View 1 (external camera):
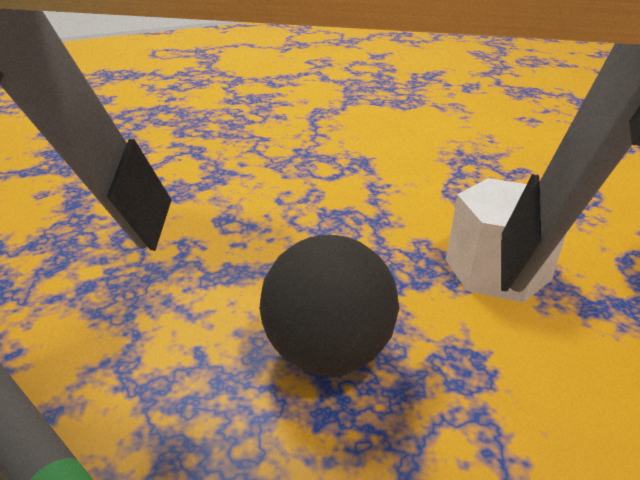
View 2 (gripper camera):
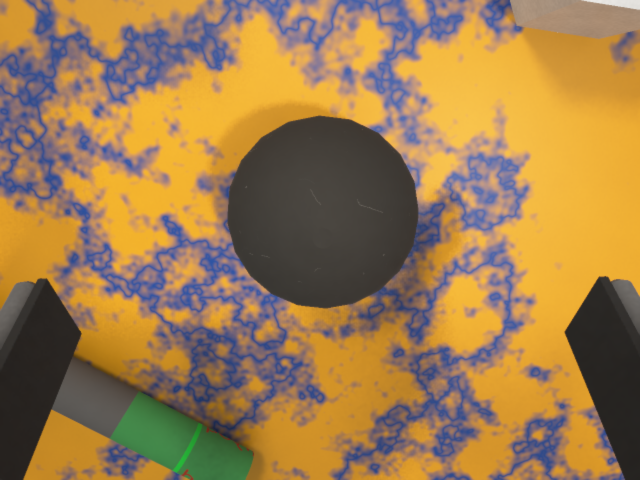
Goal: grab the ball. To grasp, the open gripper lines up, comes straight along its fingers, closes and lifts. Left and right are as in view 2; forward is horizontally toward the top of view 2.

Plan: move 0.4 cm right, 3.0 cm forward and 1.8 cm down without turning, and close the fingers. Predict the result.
It slips out of the fingers as they lift.
